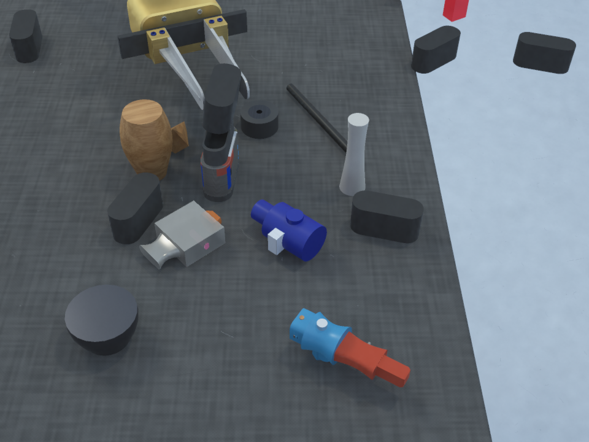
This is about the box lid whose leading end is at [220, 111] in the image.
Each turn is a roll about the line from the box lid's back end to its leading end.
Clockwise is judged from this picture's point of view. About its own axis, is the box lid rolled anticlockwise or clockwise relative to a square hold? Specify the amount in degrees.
30.6 degrees clockwise

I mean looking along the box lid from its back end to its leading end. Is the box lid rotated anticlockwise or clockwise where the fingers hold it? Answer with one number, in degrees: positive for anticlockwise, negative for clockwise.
-30.6
